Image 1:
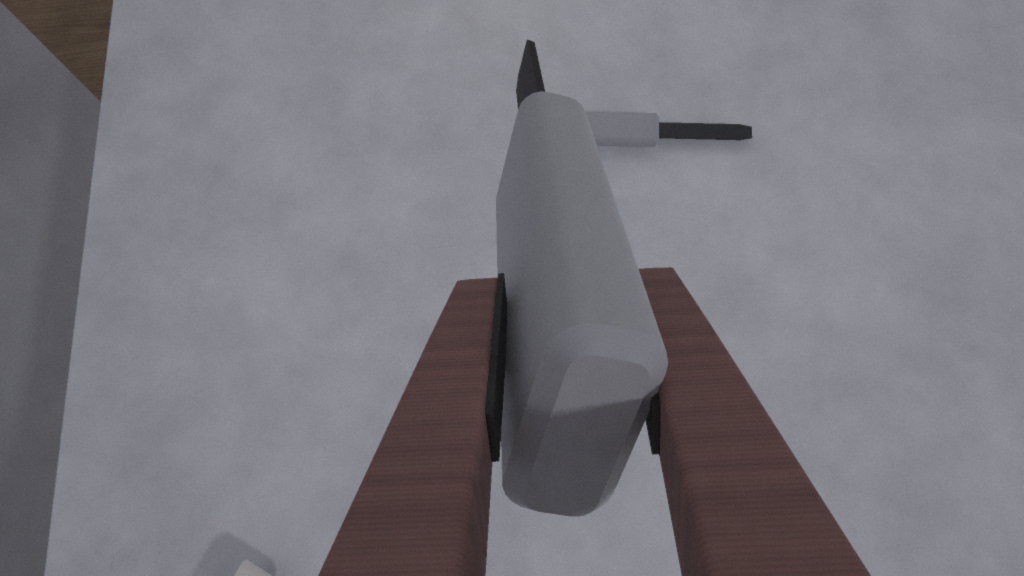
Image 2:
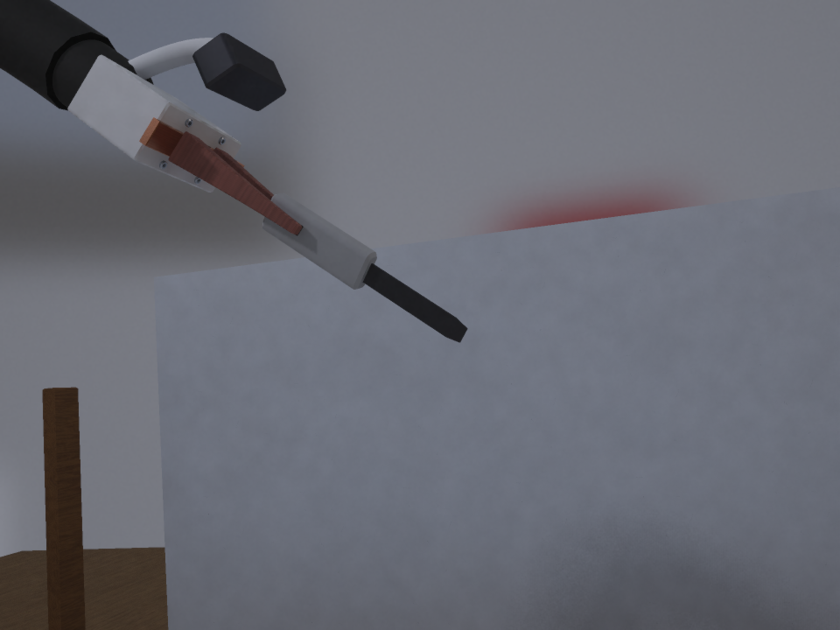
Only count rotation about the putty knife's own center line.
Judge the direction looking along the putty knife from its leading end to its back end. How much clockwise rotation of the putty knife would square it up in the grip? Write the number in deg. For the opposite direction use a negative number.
+19
